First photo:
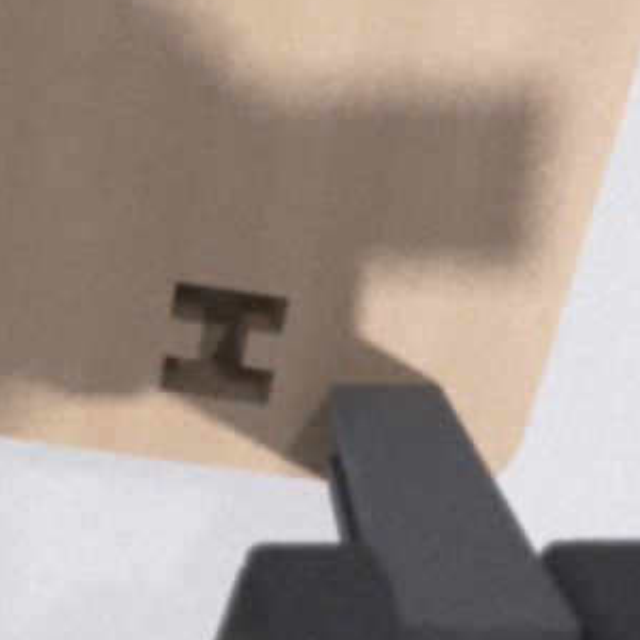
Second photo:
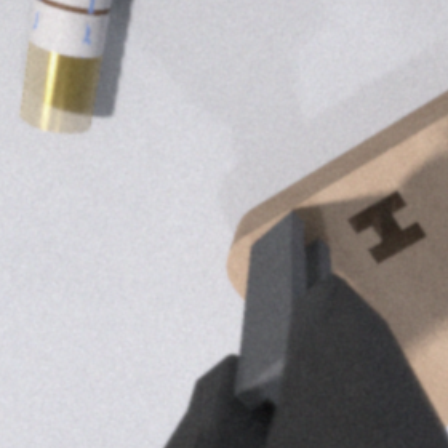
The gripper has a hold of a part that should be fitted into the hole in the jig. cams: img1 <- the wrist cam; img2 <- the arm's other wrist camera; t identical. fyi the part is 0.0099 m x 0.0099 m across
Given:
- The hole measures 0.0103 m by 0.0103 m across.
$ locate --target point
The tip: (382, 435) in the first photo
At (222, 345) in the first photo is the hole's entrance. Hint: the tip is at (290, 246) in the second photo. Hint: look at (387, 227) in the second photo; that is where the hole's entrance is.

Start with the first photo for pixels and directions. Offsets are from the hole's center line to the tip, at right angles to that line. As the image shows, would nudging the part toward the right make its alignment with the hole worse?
Yes
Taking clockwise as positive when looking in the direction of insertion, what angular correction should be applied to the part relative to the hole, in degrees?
9.2°
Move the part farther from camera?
No
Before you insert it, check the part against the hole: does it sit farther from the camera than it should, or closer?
Farther
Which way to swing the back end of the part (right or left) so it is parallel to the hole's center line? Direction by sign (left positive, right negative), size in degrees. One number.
-1.5
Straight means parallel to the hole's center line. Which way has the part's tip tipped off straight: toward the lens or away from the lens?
Away from the lens, by 3.3°.
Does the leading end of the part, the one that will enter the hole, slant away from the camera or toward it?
away
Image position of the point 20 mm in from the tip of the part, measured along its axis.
(413, 517)
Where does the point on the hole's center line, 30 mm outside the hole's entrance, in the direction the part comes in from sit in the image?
(241, 475)
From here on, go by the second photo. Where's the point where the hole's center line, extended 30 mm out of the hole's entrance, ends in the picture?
(393, 306)
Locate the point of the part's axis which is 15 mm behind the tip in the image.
(290, 284)
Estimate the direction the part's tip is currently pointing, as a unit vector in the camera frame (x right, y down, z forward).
[-0.06, -0.42, 0.90]
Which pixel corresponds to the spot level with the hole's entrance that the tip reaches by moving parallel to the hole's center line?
(290, 245)
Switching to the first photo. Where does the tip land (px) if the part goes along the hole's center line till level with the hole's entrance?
(381, 433)
